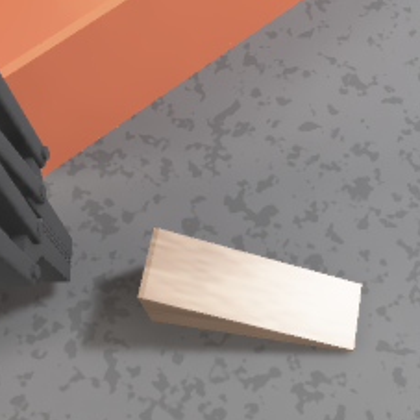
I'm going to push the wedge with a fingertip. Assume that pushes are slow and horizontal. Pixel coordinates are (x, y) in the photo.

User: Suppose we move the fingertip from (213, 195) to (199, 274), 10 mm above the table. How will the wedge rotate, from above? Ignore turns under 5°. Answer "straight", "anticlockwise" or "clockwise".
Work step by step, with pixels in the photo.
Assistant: In the photo, it goes mostly down.
The center of mass is at (229, 291).
The push's line passes left of the center of mass.
Pushing down, left of the center of mass, turns it counterclockwise.
Answer: anticlockwise
